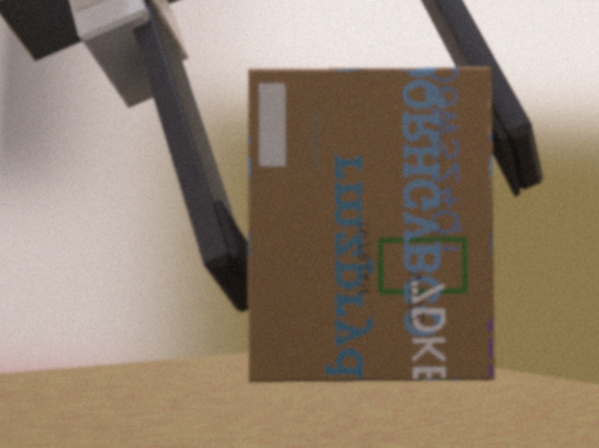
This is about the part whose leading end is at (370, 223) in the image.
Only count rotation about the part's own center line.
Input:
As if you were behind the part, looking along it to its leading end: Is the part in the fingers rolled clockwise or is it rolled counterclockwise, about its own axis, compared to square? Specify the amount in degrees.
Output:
counterclockwise, 23 degrees
